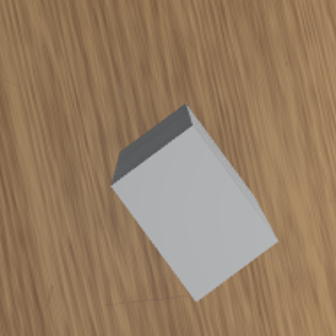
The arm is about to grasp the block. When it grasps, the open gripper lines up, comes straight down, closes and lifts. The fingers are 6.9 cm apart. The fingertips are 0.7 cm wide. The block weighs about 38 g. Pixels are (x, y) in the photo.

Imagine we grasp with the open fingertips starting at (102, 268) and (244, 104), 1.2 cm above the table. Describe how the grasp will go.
It's held firmly, and lifts cleanly.
